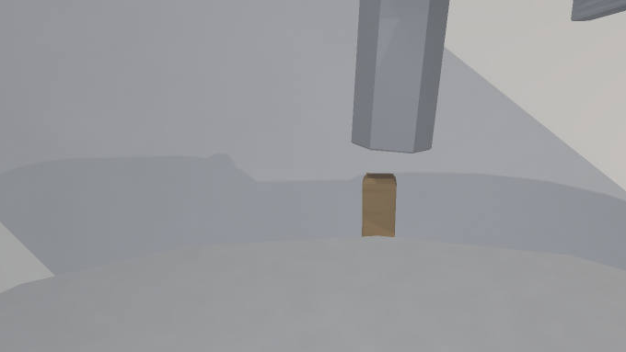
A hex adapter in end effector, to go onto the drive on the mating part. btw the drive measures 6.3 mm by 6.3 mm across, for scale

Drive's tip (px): (379, 175)
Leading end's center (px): (391, 146)
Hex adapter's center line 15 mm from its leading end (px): (399, 59)
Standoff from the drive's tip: 5.7 mm
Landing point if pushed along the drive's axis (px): (390, 176)
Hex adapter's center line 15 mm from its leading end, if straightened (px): (393, 59)
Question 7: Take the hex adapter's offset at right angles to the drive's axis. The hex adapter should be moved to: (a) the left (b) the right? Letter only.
a
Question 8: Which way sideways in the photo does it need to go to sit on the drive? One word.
left
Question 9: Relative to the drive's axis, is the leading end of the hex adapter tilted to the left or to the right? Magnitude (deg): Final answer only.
3 degrees left
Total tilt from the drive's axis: 3 degrees
